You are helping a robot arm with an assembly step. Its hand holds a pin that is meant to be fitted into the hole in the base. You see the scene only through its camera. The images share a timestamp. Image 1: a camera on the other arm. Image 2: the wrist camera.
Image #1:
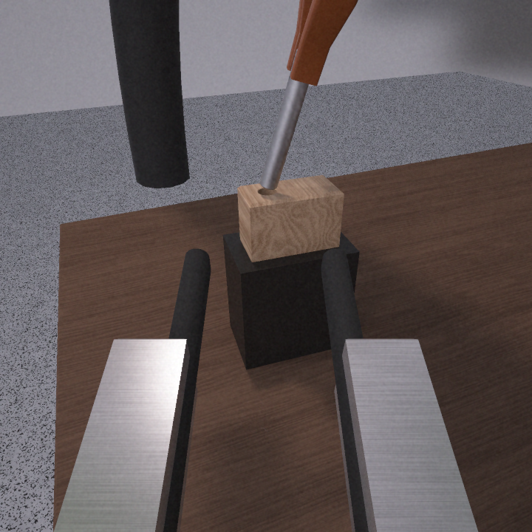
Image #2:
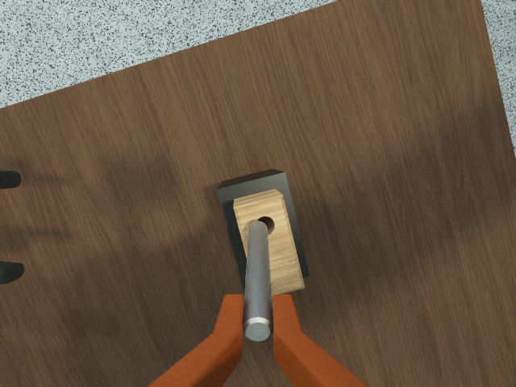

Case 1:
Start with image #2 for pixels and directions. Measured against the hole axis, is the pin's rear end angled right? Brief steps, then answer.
Tip at (258, 228)
50 mm back along its center line: (258, 284)
If it were straight, that would be at (266, 254)
The difference has a component of 7.6 px left
At about 2.36 px/mm, that's 7.6 / 2.36 = 3.2 mm
Its rear end leans asin(3.2 / 50) = 4° that way, so its tip points right
Answer: no
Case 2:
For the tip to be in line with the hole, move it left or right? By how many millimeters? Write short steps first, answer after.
Tip at (258, 228), hole at (264, 226)
Gap along the axis ≈ 5.2 mm
Pushed straight in, it lands at (257, 226)
Its miss has a component of 7.6 px left
Scale that way ≈ 1.68 px/mm
Offset = 7.6 / 1.68 = 4.5 mm
Answer: 4.5 mm right
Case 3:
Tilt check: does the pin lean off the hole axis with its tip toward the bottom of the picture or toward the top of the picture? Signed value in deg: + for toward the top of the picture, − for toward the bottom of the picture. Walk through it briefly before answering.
Tip at (258, 228)
50 mm back along its center line: (258, 284)
If it were straight, that would be at (266, 254)
The difference has a component of 30.7 px toward the bottom of the picture
At about 2.29 px/mm, that's 30.7 / 2.29 = 13.4 mm
Its rear end leans asin(13.4 / 50) = 16° that way, so its tip points toward the top of the picture
Answer: +16
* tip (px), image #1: (267, 186)
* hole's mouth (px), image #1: (267, 191)
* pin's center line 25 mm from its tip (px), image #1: (279, 147)
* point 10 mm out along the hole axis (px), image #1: (267, 175)
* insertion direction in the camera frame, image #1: [0.01, 0.83, 0.56]
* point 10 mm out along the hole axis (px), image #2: (266, 230)
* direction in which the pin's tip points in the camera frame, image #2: [0.00, -0.37, 0.93]
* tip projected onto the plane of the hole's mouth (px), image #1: (268, 194)
